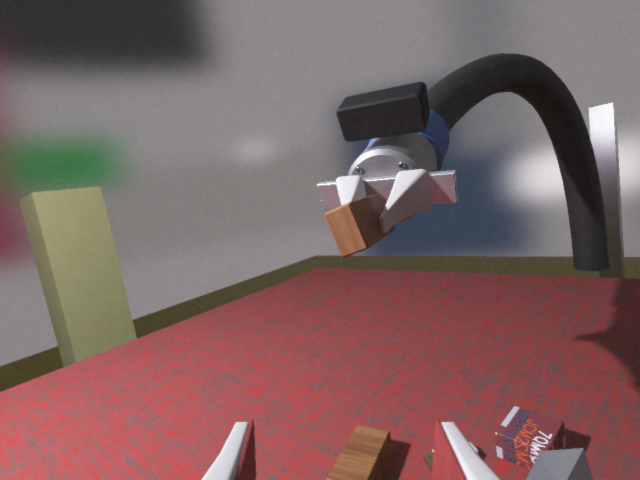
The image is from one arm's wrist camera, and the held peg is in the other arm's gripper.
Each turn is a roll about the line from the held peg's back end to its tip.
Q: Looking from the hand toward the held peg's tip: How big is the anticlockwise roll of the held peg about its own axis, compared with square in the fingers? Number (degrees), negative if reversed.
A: -19.5
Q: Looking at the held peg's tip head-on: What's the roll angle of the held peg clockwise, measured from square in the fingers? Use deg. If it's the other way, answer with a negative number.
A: -19.5
